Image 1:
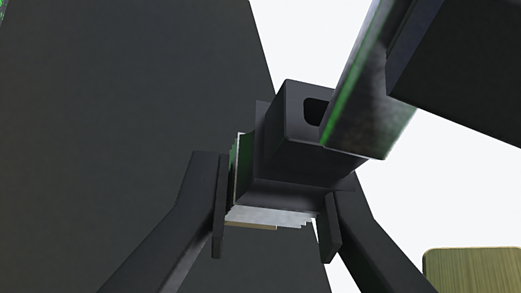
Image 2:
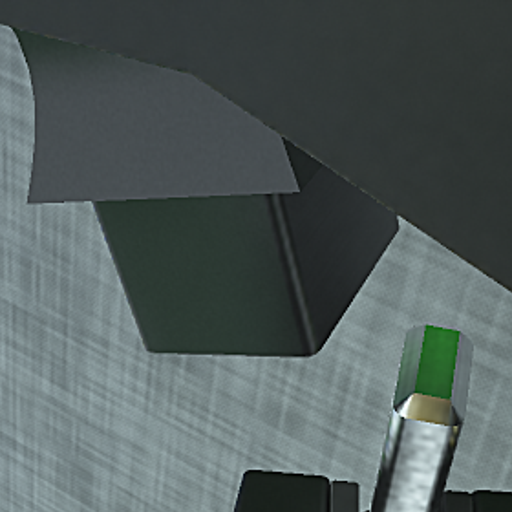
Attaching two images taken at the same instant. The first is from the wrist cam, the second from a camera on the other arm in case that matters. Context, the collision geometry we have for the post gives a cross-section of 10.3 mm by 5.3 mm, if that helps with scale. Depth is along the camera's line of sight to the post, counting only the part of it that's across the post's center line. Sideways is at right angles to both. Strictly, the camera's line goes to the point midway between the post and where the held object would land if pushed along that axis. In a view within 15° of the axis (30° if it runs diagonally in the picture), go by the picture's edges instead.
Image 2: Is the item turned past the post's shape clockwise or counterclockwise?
clockwise
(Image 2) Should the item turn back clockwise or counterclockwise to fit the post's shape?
counterclockwise
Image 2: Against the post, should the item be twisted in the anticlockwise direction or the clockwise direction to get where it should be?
anticlockwise
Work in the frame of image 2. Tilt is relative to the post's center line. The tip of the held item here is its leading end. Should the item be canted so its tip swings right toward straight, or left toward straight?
Left
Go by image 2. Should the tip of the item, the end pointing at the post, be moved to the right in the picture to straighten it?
No
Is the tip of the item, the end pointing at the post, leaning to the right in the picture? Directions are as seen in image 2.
Yes
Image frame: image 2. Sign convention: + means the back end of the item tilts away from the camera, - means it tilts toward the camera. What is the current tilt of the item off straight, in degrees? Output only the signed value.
+9
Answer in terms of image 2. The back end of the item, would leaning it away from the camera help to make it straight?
No
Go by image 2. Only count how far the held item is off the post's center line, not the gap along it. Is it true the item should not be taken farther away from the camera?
Yes
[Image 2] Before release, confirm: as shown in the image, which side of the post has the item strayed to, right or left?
Left
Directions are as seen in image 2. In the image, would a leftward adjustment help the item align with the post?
No
